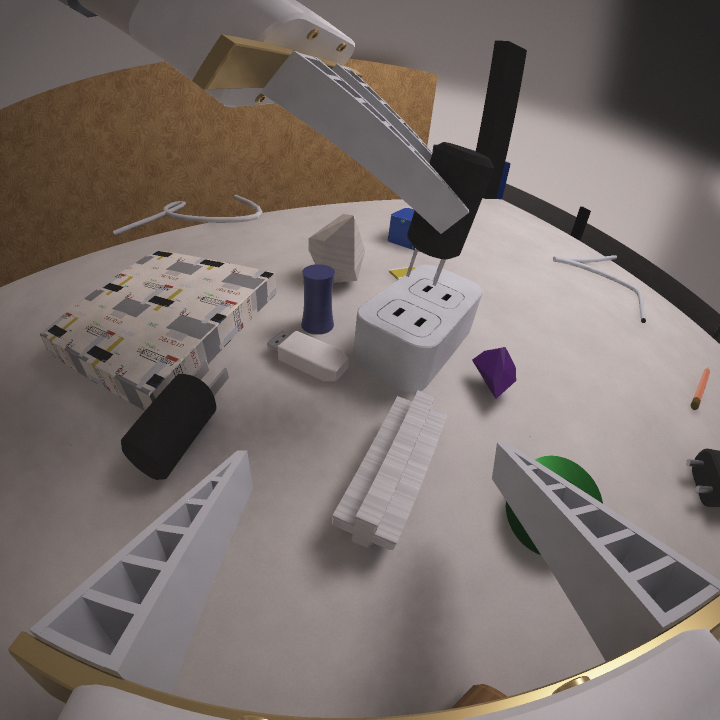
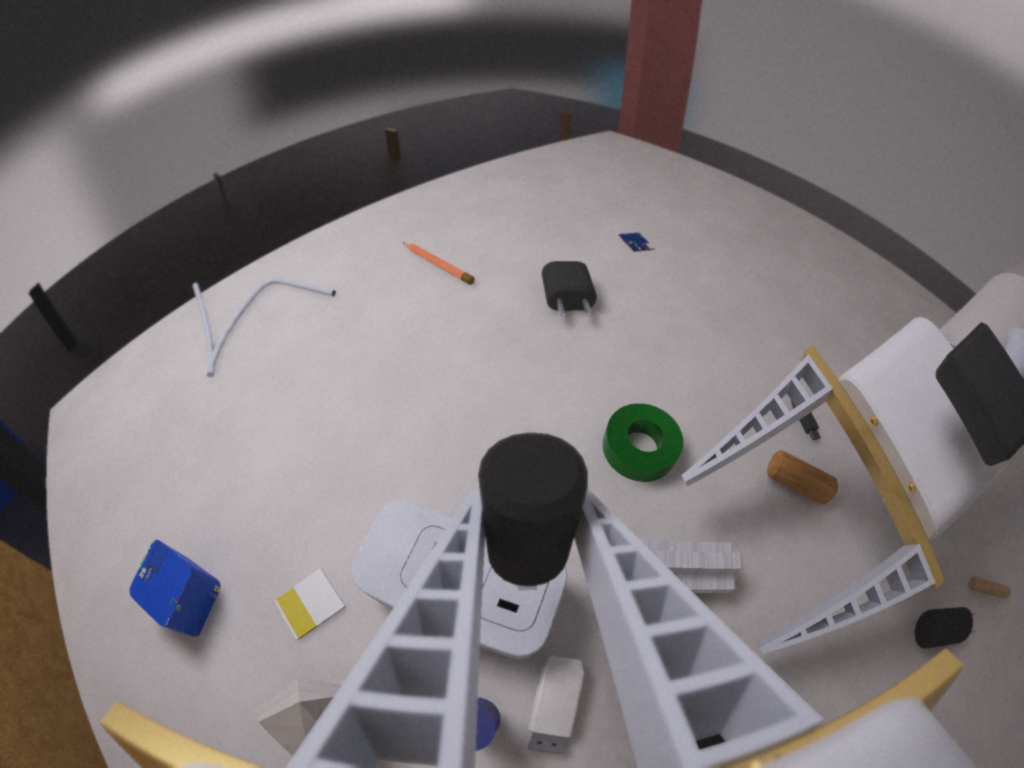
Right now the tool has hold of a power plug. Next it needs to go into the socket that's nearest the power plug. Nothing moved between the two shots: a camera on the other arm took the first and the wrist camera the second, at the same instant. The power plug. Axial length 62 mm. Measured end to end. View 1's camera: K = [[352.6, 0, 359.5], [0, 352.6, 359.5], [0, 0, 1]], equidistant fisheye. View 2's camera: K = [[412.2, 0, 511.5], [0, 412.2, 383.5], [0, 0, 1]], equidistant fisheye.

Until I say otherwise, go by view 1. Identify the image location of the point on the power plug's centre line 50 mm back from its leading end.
(457, 177)
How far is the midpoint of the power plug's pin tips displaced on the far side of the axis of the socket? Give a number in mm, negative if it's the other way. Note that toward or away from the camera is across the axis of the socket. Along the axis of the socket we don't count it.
-4
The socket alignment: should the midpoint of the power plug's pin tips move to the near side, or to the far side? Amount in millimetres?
far side, 4 mm
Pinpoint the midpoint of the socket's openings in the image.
(409, 317)
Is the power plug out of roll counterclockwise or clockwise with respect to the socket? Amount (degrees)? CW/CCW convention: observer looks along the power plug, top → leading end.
counterclockwise, 22°
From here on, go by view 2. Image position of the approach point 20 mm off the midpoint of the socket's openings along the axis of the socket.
(514, 580)
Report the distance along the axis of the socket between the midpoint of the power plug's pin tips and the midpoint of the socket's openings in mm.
25 mm
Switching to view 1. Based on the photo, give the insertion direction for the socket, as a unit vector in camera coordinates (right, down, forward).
[-0.08, 0.74, 0.67]
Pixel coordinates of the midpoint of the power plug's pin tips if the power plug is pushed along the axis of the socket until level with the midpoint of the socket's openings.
(412, 322)
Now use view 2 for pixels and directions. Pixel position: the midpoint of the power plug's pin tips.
(526, 571)
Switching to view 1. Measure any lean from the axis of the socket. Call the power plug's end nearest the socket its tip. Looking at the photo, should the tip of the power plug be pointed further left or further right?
It should be pointed further right.
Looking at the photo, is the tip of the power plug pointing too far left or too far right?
It's pointing too far left.
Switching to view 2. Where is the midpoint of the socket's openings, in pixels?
(513, 591)
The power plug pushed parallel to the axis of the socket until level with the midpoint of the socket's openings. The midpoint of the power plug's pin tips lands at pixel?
(524, 586)
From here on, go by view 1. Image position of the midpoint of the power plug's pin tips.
(421, 278)
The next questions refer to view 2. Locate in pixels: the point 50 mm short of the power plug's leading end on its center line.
(531, 495)
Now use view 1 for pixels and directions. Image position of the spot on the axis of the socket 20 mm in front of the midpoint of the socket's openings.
(416, 283)
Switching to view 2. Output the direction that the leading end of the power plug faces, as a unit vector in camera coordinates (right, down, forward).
[0.00, 0.74, 0.67]
